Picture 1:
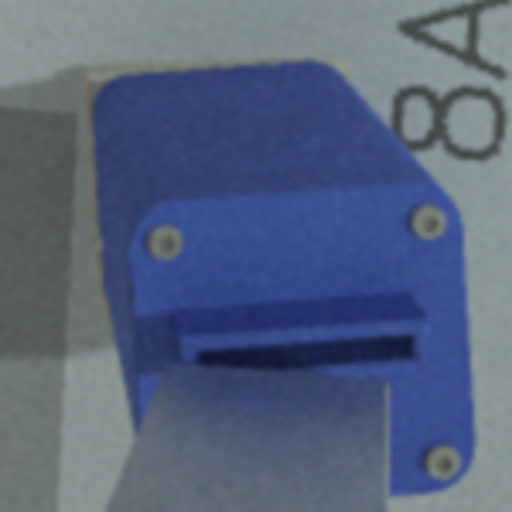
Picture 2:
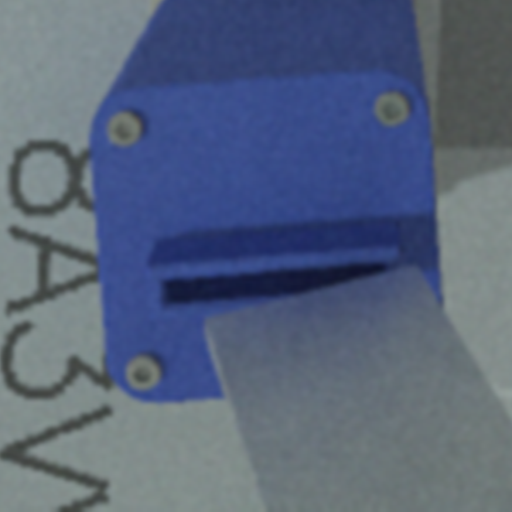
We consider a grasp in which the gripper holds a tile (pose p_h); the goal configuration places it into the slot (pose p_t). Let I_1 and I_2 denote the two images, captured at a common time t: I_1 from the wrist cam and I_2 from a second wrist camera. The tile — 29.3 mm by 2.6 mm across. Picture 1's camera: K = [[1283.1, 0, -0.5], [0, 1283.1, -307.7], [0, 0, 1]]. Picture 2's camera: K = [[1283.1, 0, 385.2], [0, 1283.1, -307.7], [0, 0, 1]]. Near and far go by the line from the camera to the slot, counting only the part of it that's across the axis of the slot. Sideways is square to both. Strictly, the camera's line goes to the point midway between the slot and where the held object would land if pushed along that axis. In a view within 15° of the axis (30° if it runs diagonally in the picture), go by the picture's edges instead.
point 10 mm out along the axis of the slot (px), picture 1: (325, 399)
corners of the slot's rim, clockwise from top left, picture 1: (196, 353), (413, 336), (415, 361), (197, 378)
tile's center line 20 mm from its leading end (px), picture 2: (359, 398)
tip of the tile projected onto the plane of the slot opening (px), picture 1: (267, 361)
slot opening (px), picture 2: (275, 285)
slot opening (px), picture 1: (305, 357)
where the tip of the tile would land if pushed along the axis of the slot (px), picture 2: (314, 281)
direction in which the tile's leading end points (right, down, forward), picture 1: [0.29, 0.10, 0.95]
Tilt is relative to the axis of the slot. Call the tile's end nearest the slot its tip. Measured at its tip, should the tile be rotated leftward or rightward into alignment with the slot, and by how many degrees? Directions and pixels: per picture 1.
Leftward, 13°
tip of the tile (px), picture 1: (275, 380)
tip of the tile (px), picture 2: (313, 298)
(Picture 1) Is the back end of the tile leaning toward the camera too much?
Yes
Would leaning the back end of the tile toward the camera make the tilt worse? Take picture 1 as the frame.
Yes
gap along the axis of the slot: 4.6 mm
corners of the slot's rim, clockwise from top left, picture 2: (163, 281), (384, 264), (386, 289), (165, 307)
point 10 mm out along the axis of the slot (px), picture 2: (270, 323)
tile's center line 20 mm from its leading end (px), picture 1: (260, 449)
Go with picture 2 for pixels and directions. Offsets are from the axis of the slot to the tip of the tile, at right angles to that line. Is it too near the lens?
Yes
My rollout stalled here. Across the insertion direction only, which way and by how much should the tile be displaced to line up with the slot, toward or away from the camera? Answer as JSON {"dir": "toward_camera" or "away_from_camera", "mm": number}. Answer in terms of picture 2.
{"dir": "away_from_camera", "mm": 1.1}
